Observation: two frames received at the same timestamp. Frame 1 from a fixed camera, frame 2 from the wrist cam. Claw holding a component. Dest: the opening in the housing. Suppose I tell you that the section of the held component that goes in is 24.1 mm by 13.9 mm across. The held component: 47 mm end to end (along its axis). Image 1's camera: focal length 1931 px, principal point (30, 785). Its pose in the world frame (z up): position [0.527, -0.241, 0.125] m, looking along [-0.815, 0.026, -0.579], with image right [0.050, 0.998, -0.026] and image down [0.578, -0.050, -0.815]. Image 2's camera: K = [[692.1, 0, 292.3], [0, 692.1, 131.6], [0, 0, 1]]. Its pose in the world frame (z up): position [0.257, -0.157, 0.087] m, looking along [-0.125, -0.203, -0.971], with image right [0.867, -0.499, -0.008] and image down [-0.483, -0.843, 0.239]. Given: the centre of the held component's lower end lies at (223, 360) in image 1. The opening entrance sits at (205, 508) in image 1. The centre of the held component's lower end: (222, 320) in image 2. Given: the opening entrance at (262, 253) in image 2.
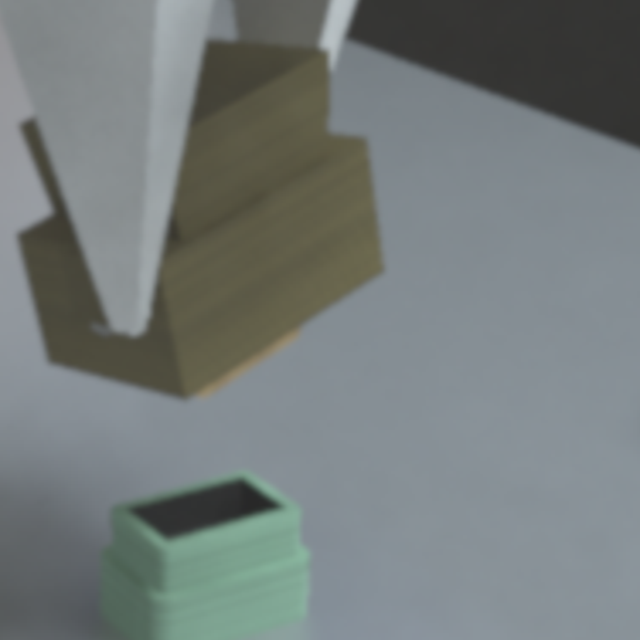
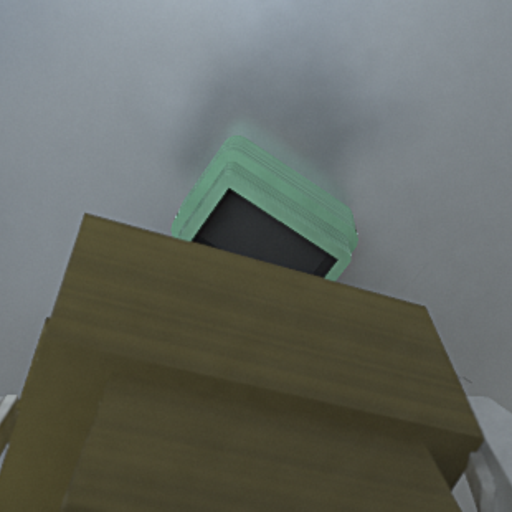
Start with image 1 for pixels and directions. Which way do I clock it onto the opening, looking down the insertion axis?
Clockwise
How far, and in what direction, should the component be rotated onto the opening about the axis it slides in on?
14 degrees clockwise
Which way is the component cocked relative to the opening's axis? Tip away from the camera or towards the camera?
Away
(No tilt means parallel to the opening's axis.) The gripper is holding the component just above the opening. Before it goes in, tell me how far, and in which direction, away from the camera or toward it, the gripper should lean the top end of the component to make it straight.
3 degrees, away from the camera
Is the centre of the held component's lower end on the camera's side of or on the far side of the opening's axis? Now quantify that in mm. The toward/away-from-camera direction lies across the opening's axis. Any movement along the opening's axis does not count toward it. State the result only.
4.1 mm to the far side
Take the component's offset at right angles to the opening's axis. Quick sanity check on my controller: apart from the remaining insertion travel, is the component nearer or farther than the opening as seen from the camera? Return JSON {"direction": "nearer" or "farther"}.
{"direction": "farther"}
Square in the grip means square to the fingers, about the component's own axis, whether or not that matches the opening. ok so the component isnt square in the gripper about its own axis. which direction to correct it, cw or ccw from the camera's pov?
ccw
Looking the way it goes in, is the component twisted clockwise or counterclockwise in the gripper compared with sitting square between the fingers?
It's twisted clockwise in the gripper.
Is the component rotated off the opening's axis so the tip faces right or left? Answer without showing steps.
Right
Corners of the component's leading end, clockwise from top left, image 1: (149, 383), (241, 325), (298, 337), (204, 398)
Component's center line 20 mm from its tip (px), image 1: (202, 249)
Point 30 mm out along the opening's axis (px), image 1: (210, 346)
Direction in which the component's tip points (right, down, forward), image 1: [0.23, 0.78, 0.59]
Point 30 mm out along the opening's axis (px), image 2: (251, 339)
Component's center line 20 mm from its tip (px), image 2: (225, 425)
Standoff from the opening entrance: 25.7 mm
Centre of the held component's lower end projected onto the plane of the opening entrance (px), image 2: (237, 250)
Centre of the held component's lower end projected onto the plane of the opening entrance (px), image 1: (219, 497)
